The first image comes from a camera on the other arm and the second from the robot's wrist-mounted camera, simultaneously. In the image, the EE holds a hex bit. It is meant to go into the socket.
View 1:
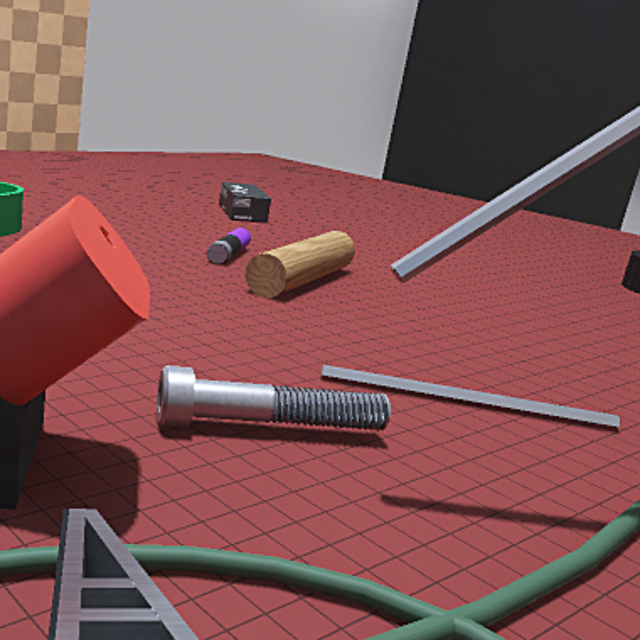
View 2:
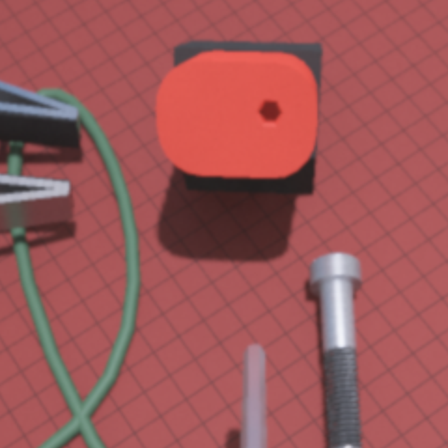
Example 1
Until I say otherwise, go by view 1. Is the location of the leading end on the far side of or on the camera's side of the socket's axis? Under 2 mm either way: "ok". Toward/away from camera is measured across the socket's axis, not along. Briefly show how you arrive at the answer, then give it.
Leading end at (395,275), socket at (108,237)
Gap along the axis ≈ 44.3 mm
Pushed straight in, it lands at (223,387)
Its miss has a component of 8.6 px away from the camera
Scale that way ≈ 0.78 px/mm
Offset = 8.6 / 0.78 = 11.0 mm
Final answer: Far side
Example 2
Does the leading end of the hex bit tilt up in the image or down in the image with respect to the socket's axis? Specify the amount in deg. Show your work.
Leading end at (395,275)
50 mm back along its center line: (613,136)
If it were straight, that would be at (619,129)
The difference has a component of 5.1 px down in the image
At about 5.01 px/mm, that's 5.1 / 5.01 = 1.0 mm
Its rear end leans asin(1.0 / 50) = 1° that way, so its leading end points up in the image
Final answer: 1° up
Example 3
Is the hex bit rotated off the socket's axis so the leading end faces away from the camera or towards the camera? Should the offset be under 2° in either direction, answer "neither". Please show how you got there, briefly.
If it were straight, the hex bit would be seen about 94° from end-on
It's seen about 99° from end-on
Its rear end leans 99 - 94 = 5° away from the camera, so its leading end points towards the camera
Final answer: Towards
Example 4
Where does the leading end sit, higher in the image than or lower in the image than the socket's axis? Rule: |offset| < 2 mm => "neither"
Lower
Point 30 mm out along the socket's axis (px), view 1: (224,151)
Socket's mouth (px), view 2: (269,113)
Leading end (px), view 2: (254,352)
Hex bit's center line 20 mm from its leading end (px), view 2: (254,400)
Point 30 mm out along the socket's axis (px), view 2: (261,134)
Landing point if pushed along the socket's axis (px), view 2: (266,282)
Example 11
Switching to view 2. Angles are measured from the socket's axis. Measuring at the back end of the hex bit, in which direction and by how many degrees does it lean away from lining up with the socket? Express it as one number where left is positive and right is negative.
-4°
